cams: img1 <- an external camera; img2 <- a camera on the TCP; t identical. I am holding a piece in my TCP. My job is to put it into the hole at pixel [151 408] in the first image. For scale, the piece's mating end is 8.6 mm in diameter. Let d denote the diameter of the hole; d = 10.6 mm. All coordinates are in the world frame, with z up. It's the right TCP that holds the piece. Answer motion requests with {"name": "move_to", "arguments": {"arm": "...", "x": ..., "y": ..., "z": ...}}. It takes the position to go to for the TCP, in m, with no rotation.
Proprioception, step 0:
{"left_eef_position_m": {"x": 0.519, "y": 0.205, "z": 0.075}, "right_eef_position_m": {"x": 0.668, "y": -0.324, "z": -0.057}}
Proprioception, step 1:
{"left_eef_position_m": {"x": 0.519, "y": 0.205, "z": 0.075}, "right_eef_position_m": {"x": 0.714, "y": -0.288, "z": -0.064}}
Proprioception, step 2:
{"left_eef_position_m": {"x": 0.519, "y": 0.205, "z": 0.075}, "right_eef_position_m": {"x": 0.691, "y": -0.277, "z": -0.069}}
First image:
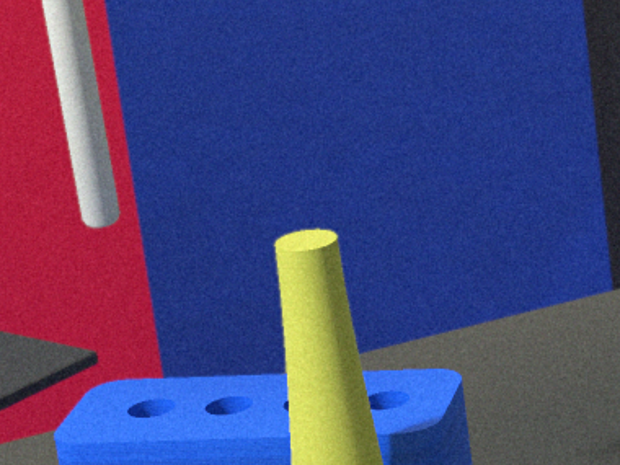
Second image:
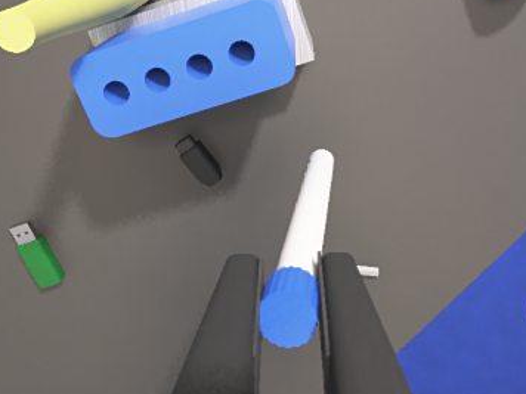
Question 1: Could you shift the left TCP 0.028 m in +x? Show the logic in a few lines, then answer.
Now at {"x": 0.519, "y": 0.205, "z": 0.075}
Move by {"x": 0.028, "y": 0.000, "z": 0.000}
x: 0.519 + 0.028 = 0.547
y: 0.205 + 0.000 = 0.205
z: 0.075 + 0.000 = 0.075
=> {"name": "move_to", "arguments": {"arm": "left", "x": 0.547, "y": 0.205, "z": 0.075}}
